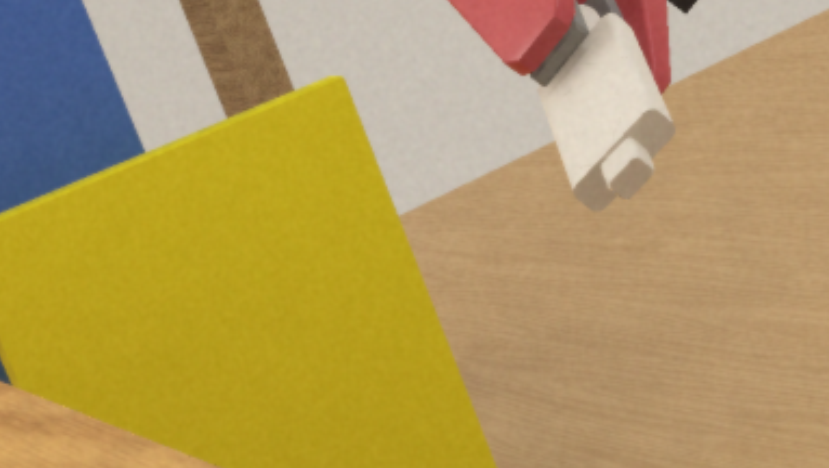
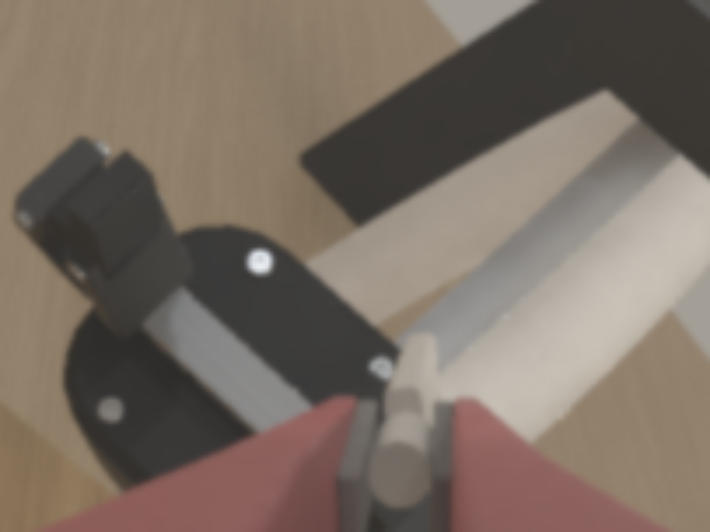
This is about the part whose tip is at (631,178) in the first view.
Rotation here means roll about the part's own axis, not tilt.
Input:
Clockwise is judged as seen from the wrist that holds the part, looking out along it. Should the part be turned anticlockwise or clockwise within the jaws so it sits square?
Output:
clockwise

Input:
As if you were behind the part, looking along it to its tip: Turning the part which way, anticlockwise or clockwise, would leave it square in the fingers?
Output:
clockwise

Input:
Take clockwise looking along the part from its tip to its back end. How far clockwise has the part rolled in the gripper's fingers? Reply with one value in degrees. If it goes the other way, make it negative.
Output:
5
